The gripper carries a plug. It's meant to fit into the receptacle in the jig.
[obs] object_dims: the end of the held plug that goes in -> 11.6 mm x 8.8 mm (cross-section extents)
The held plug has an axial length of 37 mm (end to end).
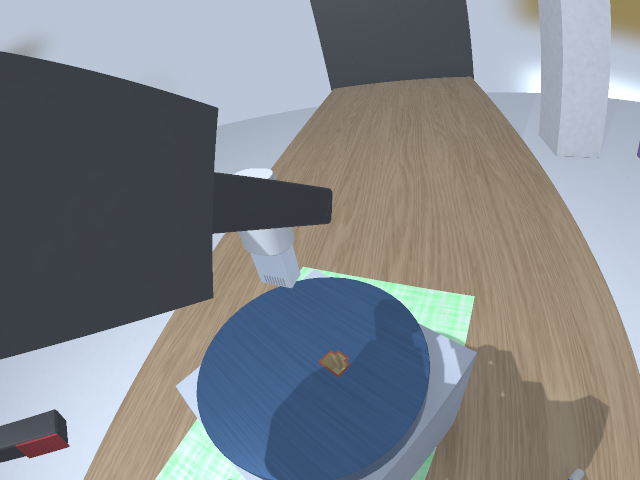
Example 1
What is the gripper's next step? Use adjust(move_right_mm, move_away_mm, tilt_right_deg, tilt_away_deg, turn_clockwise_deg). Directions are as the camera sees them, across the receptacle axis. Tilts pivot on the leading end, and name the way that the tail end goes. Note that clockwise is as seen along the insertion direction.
adjust(6.8, 3.8, -3, 0, 22)
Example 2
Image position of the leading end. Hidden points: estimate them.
[281, 278]
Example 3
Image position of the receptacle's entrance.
[334, 363]
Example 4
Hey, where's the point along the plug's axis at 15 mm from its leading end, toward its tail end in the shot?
[269, 243]
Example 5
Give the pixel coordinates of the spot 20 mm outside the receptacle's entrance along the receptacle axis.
[325, 341]
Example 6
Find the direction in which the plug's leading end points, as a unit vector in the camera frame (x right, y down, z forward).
[0.17, 0.79, 0.59]
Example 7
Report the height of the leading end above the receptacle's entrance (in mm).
66.6 mm
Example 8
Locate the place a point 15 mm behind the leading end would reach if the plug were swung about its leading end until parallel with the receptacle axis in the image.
[266, 243]
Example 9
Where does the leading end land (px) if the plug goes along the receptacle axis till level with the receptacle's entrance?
[323, 374]
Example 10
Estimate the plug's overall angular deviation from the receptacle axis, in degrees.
3°
